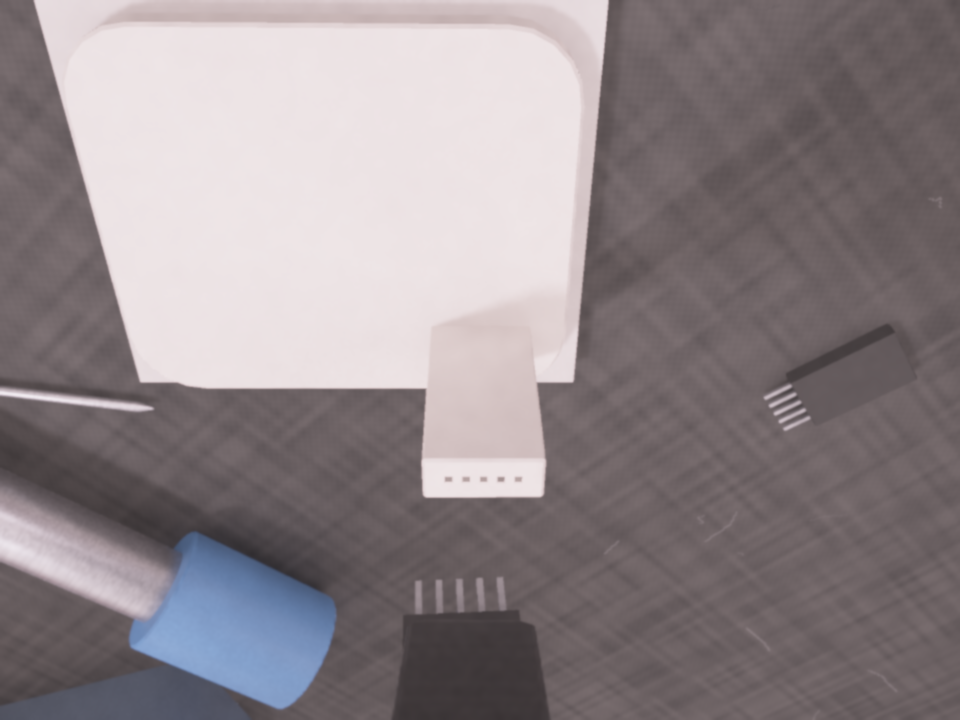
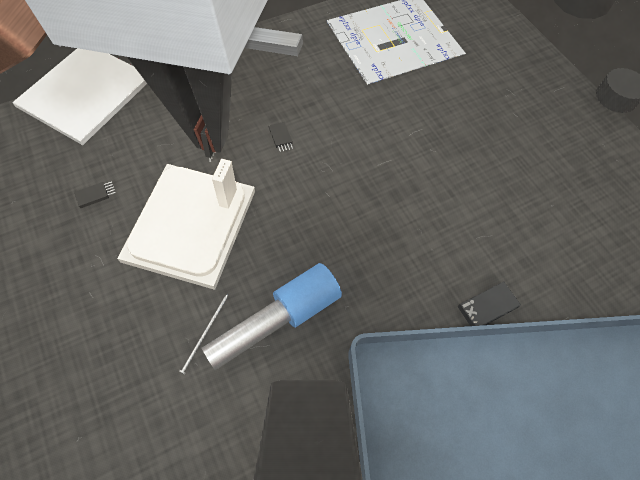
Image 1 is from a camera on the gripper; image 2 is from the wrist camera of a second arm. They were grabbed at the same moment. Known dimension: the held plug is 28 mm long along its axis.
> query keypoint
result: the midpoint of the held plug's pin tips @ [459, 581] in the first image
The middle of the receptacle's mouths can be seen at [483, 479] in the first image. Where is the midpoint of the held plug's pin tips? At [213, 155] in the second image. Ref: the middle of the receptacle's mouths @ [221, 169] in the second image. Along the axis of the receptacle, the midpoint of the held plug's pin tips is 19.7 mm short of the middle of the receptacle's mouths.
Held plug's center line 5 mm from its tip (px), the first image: [461, 614]
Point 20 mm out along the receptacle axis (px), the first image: [486, 590]
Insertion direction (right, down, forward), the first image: [-0.01, -0.58, 0.82]
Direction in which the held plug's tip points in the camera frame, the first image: [-0.06, -0.58, 0.81]
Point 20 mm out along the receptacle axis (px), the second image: [217, 151]
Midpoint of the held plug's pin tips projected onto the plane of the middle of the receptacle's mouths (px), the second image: [217, 173]
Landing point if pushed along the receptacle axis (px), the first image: [460, 472]
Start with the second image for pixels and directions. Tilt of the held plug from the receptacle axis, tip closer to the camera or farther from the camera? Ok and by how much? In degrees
Closer, 2°
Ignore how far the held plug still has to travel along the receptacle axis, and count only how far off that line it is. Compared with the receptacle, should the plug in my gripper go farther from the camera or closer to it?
It should go farther from the camera.
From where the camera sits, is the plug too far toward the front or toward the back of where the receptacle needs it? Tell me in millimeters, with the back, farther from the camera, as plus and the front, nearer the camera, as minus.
-2.1 mm
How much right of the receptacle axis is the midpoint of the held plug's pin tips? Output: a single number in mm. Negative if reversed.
-3.0
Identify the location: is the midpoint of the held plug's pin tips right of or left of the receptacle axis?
Left
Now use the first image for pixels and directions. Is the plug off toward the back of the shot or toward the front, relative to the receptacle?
Toward the front
